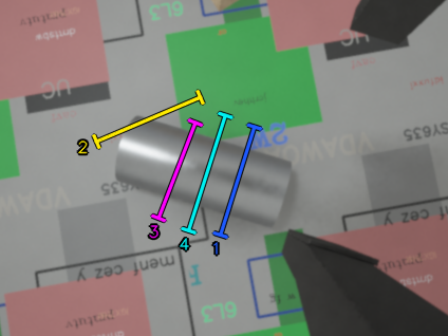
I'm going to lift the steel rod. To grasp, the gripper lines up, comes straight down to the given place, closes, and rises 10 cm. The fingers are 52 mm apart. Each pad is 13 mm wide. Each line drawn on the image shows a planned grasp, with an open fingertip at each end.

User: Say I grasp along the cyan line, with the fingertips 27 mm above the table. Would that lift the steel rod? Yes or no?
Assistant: No
